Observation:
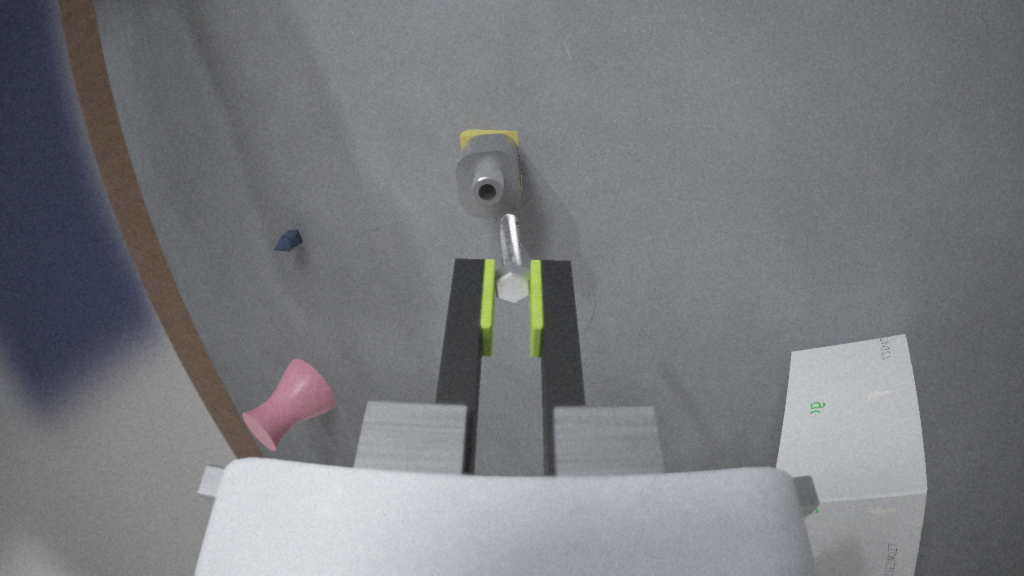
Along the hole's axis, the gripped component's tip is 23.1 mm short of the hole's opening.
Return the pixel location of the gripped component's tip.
[509, 221]

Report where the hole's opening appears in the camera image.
[487, 192]

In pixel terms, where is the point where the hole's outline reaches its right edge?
[496, 193]

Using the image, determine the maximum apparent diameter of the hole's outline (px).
18 px

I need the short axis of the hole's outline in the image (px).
16 px

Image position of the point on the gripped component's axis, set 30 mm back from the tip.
[512, 289]

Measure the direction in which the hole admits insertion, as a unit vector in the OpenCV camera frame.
[0.01, -0.53, 0.85]

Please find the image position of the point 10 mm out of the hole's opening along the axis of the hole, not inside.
[485, 204]

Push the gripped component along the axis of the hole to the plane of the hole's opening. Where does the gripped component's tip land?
[510, 191]

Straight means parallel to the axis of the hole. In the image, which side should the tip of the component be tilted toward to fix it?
Right

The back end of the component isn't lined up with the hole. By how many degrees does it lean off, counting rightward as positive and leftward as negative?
+3°

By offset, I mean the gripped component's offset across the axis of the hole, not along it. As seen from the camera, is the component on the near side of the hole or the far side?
near

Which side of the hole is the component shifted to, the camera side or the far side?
The camera side, 1.2 mm.

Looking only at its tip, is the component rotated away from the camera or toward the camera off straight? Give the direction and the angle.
Toward the camera, 5°

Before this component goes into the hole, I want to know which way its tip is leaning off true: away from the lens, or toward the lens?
Toward the lens
